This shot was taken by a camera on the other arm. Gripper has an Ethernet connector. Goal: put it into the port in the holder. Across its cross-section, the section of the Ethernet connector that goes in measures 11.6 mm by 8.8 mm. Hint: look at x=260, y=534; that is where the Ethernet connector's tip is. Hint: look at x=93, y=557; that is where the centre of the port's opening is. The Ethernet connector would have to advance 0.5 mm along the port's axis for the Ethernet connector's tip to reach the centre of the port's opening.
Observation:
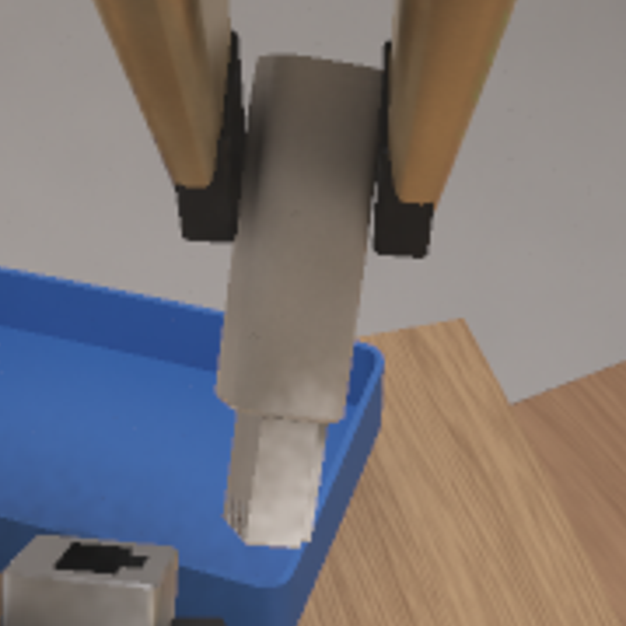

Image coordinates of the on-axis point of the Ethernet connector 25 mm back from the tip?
x=289, y=323
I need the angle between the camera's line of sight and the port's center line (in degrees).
75.2°
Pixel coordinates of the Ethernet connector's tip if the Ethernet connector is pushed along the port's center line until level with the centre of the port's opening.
x=259, y=538
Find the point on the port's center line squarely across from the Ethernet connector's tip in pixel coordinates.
x=93, y=553
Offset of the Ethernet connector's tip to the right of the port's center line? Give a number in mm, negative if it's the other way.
18.6
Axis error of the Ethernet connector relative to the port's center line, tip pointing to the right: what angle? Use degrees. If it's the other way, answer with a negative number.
-3.8
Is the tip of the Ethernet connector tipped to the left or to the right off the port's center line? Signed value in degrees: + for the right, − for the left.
-3.8
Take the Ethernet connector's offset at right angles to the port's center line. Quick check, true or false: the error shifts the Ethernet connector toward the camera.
False
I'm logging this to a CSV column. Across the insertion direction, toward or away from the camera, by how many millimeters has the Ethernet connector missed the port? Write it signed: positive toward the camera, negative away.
-14.1
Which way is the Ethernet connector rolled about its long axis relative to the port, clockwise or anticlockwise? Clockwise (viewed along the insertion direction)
Anticlockwise
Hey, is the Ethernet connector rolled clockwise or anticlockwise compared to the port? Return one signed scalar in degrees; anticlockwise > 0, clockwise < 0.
18.3
